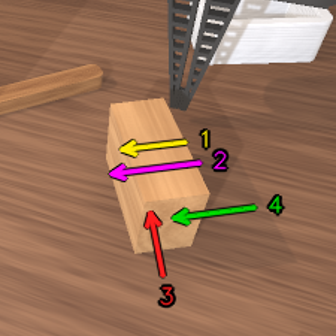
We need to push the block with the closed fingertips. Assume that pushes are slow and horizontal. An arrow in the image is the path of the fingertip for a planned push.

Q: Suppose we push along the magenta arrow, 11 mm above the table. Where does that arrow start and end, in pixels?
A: From (199, 162) to (112, 174)

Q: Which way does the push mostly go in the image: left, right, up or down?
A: left

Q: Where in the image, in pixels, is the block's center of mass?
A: (149, 173)

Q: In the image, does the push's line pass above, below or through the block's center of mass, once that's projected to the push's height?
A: Above it

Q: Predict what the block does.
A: It slides, and turns counterclockwise by about 55° (seen from above).
